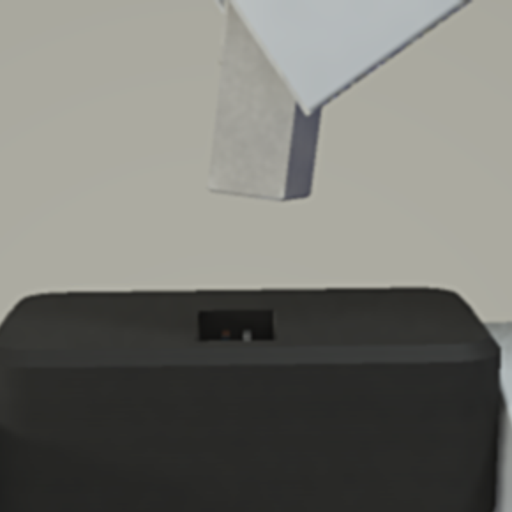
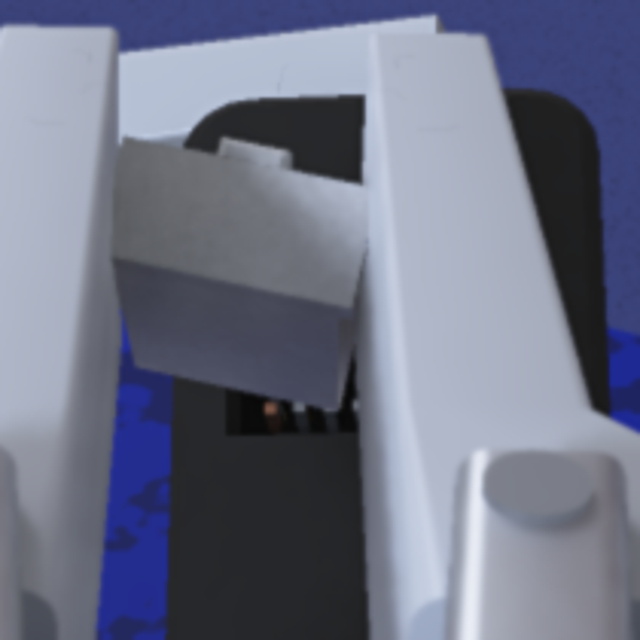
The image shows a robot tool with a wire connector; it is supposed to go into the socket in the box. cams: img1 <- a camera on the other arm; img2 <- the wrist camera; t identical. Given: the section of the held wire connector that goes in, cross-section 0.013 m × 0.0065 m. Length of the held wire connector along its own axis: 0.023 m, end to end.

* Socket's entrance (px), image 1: (236, 324)
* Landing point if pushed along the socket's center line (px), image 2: (267, 417)
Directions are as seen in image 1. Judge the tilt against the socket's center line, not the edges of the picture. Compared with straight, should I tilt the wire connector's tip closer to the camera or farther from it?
Farther from the camera.
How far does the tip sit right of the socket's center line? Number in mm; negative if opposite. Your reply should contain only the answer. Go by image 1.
2
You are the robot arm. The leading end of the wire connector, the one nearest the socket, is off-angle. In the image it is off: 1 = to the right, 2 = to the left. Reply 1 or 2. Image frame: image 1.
2
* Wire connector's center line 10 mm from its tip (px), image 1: (275, 77)
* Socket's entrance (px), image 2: (327, 383)
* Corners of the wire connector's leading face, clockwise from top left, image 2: (160, 272), (361, 315), (338, 412), (135, 368)
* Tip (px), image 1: (260, 195)
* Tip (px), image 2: (248, 341)
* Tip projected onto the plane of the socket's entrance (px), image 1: (262, 333)
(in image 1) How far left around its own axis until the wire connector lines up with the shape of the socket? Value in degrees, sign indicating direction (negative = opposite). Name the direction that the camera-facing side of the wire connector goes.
-13
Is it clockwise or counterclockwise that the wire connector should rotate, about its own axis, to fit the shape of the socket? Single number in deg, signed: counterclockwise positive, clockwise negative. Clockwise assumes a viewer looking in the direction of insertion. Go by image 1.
13
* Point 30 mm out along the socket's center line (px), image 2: (287, 174)
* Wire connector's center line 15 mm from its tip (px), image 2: (240, 266)
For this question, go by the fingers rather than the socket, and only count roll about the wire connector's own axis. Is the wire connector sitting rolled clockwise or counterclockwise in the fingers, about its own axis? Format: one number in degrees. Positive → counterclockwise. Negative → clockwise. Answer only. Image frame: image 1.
-12
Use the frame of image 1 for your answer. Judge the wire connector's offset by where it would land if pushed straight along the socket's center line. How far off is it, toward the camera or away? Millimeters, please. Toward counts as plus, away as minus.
+4 mm
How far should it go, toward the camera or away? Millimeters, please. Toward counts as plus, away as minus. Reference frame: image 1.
-4 mm
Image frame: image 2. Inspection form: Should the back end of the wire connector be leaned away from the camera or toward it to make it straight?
The back end should be leaned 8° away from the camera.
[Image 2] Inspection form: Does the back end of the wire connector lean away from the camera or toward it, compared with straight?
The back end leans 8° toward the camera.
